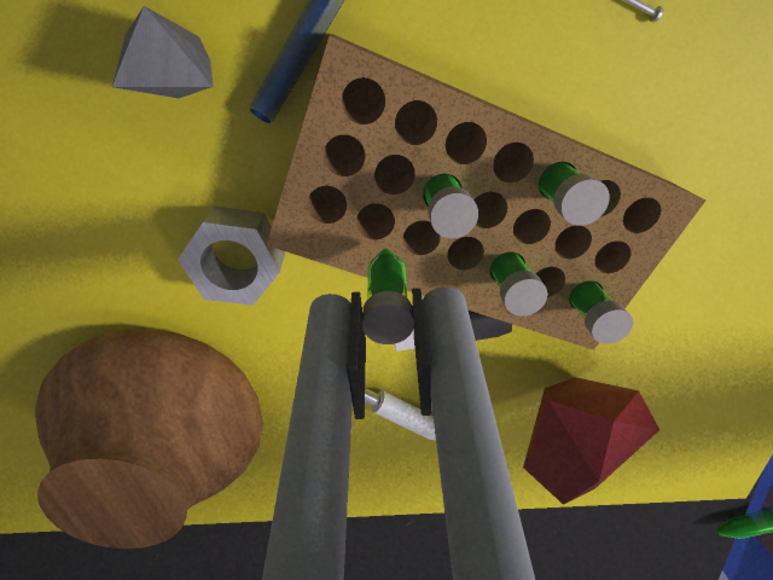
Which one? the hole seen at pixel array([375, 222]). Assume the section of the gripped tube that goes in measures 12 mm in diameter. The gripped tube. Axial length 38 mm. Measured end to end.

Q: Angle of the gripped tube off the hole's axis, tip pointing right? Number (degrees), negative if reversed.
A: +3
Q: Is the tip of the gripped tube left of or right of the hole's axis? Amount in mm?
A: 2.2 mm right
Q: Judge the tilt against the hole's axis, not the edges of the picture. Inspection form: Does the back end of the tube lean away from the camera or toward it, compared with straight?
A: The back end leans 6° away from the camera.
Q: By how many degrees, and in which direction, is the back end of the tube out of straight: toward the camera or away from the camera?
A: 6°, away from the camera
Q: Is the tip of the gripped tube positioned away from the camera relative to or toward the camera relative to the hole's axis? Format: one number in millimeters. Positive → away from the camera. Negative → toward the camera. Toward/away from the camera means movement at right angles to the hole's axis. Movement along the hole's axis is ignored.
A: +8.0
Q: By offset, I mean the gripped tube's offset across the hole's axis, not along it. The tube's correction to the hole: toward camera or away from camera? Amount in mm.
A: Toward camera, 8.0 mm.
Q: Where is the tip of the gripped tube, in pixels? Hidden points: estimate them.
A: (385, 252)
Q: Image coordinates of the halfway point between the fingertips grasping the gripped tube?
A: (388, 315)
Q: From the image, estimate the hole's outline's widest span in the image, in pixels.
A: 39
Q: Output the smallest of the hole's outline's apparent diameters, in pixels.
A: 36
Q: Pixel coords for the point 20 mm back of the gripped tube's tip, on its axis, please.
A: (386, 286)
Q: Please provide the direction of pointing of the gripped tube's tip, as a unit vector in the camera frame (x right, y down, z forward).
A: [-0.01, -0.59, 0.80]
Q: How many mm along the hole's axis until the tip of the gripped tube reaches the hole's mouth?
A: 8.1 mm
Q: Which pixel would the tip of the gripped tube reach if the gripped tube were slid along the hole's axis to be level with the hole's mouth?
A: (384, 242)
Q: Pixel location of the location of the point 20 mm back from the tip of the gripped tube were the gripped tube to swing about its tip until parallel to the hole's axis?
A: (389, 280)
